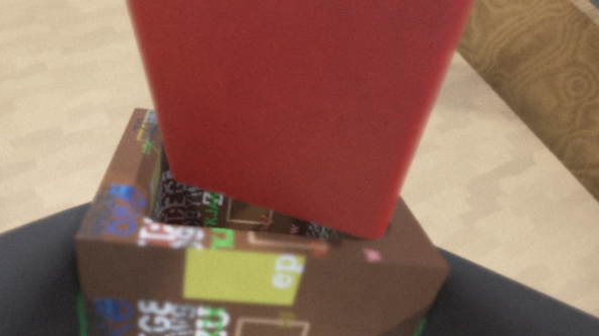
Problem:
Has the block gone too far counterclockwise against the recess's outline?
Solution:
No
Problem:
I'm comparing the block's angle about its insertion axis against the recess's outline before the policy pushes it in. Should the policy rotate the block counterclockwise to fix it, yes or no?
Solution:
Yes.
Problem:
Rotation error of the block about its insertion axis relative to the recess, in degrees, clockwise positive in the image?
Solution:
+25
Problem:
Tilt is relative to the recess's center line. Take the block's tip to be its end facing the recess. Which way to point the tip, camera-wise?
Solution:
Toward the camera.
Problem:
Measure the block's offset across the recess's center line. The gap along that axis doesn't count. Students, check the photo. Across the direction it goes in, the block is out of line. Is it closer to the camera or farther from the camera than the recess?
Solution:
Closer
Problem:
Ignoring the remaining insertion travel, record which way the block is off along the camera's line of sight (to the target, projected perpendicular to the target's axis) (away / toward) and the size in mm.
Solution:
Toward, 5 mm
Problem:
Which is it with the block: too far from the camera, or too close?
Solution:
Too close to the camera, 5 mm.
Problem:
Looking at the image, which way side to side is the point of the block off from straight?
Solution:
Right
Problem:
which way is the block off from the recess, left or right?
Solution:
right
